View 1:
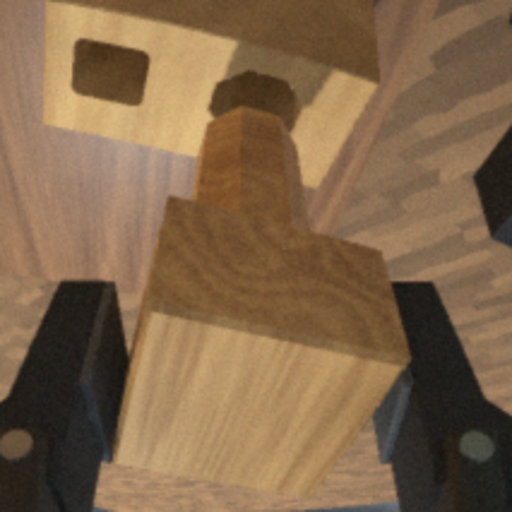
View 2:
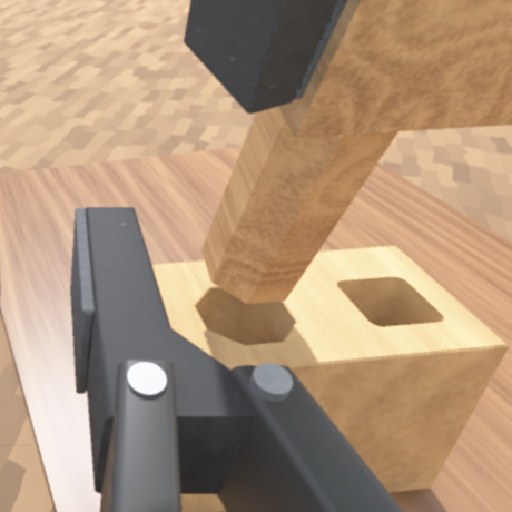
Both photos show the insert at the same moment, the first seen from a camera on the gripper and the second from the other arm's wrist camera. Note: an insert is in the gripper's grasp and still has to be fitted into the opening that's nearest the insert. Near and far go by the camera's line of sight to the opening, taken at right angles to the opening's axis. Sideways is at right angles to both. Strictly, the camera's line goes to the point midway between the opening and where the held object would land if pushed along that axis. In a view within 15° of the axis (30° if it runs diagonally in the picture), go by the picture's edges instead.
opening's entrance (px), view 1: [255, 108]
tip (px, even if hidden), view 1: [247, 149]
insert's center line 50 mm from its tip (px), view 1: [246, 257]
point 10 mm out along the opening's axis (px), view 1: [251, 132]
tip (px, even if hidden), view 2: [249, 265]
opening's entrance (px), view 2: [244, 312]
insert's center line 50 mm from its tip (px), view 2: [325, 122]
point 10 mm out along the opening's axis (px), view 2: [251, 283]
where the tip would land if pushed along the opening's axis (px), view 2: [241, 306]
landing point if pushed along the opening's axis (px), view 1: [252, 115]

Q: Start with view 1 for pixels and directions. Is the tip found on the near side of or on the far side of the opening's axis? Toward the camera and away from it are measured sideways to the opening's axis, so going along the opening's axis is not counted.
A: far side

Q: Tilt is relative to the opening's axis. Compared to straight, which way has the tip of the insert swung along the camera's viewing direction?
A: Away from the camera

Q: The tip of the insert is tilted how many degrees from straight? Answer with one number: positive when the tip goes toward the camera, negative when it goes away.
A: -20°

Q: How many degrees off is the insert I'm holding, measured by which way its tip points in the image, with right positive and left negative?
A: -4°

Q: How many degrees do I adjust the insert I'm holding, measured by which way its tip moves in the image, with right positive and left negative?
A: 4°

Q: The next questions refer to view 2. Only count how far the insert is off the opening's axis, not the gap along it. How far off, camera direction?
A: 2 mm too far from the camera.
